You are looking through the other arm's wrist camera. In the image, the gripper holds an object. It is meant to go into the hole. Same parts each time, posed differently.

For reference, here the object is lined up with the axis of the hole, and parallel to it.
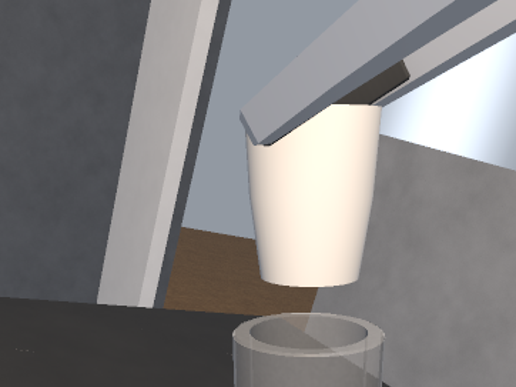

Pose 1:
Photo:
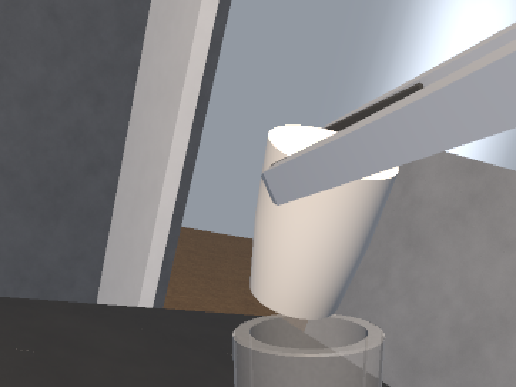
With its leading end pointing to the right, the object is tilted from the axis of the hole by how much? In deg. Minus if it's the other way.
-14

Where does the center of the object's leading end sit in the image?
(294,294)

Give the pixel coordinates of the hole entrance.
(308,331)

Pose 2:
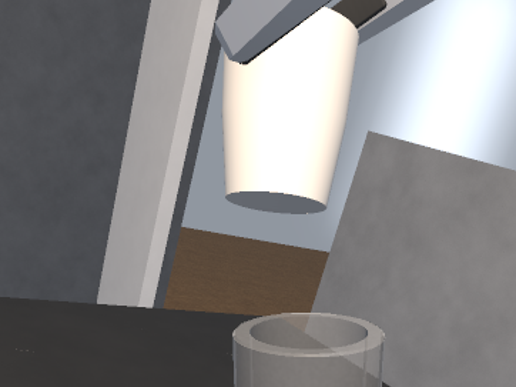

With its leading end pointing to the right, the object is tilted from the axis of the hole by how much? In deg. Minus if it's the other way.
-5

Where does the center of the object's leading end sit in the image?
(276,203)

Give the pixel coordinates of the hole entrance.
(308,331)
